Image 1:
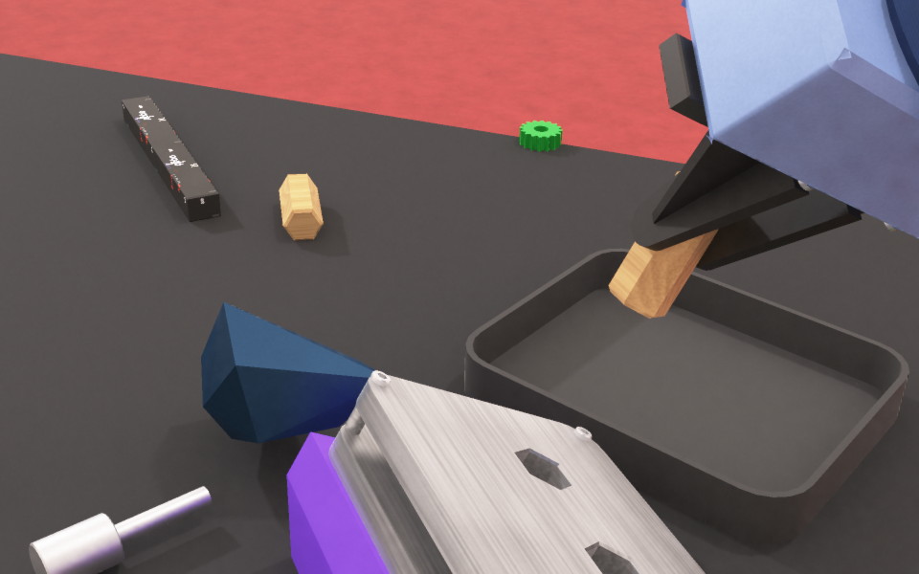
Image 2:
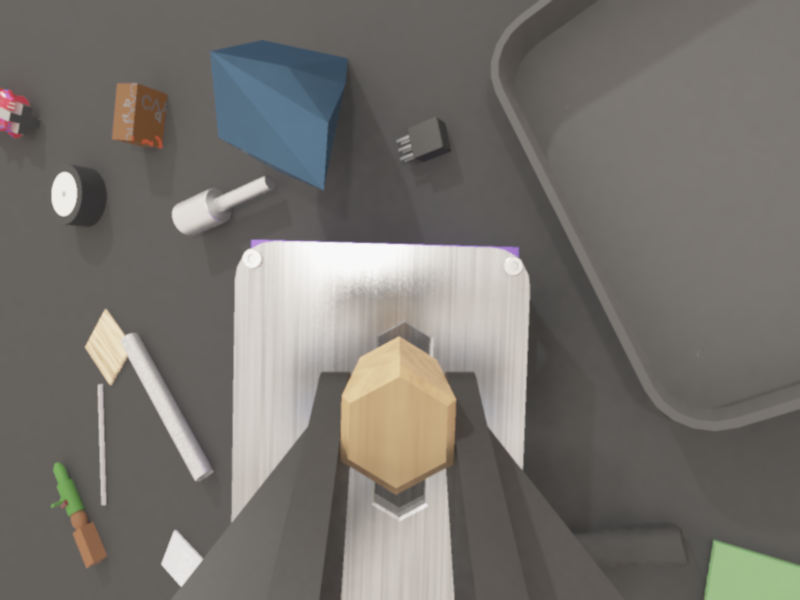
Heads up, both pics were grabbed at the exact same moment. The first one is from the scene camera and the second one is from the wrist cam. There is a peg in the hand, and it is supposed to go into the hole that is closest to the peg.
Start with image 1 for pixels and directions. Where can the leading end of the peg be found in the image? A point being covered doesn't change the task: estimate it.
(634, 304)
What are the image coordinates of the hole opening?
(545, 468)
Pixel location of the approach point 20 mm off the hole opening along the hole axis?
(579, 413)
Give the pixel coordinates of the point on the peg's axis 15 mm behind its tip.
(662, 258)
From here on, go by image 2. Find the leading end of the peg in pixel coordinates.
(397, 379)
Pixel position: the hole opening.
(404, 352)
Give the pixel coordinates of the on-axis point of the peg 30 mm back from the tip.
(397, 416)
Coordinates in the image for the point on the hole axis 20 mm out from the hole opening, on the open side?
(405, 362)
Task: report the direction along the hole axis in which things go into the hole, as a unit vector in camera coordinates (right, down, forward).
[-0.01, -0.05, 1.00]
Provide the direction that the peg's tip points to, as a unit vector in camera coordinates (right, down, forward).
[0.00, -0.04, 1.00]
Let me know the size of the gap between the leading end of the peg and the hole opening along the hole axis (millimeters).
55.3 mm
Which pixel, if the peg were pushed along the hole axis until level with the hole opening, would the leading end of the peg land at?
(396, 345)
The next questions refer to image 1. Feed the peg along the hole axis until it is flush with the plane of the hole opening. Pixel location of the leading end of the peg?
(535, 462)
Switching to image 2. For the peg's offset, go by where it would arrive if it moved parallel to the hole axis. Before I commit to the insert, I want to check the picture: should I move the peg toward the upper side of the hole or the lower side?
Move it toward the lower side in the picture.
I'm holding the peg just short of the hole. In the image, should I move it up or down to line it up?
down
